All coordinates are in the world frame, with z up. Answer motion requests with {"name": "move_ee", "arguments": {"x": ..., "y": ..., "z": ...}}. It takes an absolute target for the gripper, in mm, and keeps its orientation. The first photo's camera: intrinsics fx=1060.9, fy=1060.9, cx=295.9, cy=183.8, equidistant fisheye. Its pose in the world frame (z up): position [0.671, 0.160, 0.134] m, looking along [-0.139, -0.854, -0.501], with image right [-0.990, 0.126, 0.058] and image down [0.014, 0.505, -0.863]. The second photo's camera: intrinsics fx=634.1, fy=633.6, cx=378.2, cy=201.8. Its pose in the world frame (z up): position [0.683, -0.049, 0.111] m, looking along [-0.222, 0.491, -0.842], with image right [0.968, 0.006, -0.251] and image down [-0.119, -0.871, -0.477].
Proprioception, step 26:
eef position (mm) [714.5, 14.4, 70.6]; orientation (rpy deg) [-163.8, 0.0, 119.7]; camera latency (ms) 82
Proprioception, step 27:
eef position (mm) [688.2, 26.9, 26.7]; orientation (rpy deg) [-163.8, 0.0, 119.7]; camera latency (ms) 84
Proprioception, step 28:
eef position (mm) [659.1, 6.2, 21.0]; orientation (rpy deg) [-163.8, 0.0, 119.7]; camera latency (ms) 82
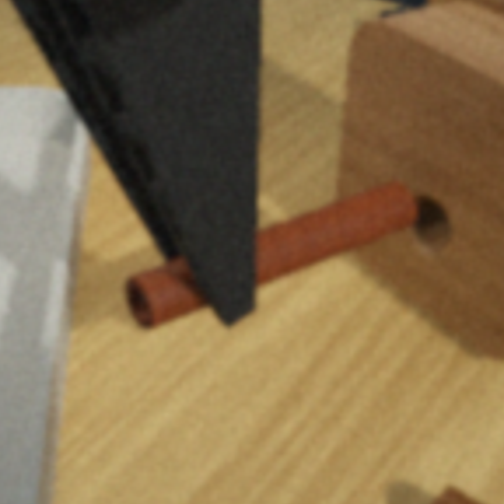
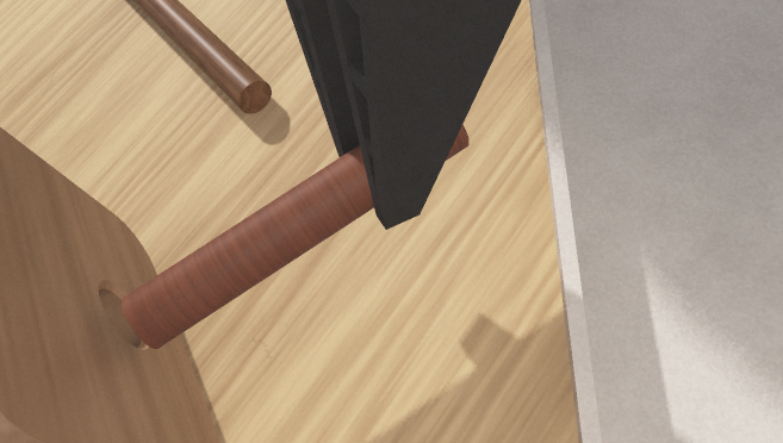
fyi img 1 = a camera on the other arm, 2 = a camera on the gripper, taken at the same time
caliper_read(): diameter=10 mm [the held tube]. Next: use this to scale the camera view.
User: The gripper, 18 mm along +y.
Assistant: {"name": "move_ee", "arguments": {"x": 659.1, "y": 24.2, "z": 21.0}}
